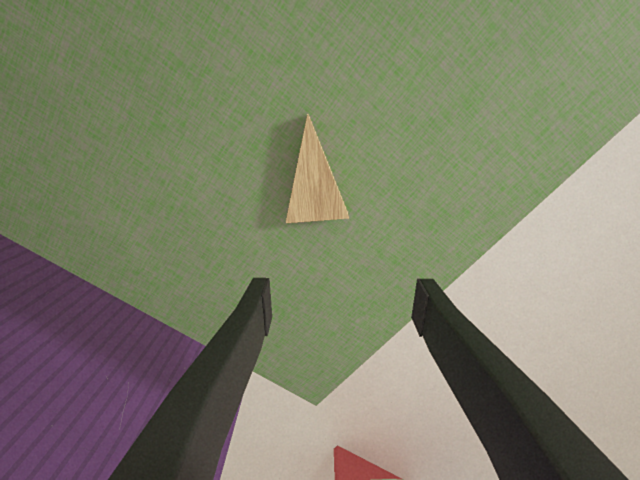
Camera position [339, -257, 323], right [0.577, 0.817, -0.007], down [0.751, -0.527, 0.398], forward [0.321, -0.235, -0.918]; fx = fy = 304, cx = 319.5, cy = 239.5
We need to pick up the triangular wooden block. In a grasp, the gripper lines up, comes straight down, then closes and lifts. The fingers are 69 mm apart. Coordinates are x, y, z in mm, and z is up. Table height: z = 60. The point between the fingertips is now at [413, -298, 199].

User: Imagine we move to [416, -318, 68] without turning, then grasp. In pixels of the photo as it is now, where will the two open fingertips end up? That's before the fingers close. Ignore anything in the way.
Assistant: [278, 227] and [354, 227]

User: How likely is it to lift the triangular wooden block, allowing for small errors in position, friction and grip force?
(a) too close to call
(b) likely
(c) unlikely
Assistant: a
